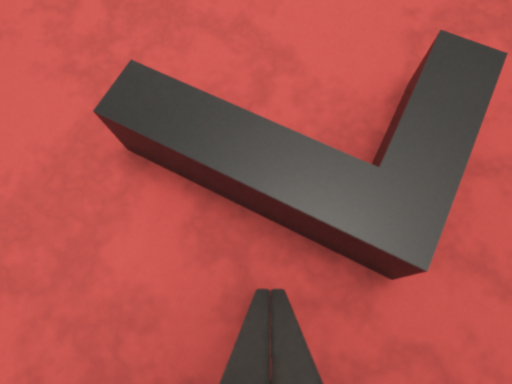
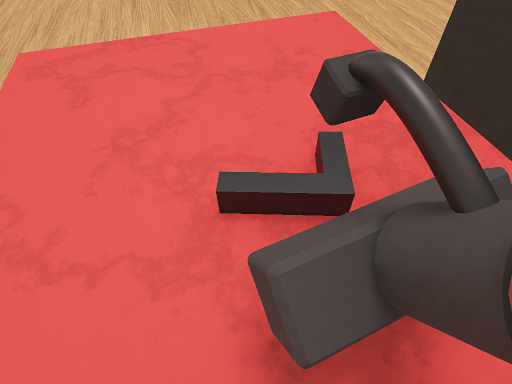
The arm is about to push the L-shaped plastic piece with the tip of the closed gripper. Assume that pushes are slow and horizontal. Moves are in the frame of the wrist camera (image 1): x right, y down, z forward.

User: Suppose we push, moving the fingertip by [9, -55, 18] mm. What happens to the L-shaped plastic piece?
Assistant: It slides, and turns clockwise by about 15° (seen from above).
